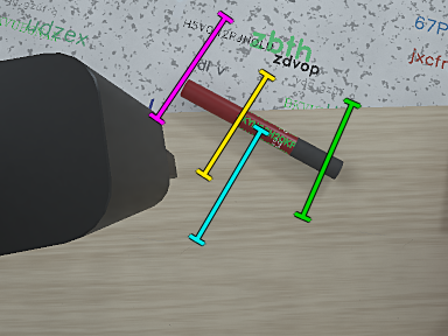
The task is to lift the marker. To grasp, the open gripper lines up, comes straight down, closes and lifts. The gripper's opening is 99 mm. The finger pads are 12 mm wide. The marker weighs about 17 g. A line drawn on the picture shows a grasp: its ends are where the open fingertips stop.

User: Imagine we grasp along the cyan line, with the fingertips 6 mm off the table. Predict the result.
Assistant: A finger hits the marker on the way in.
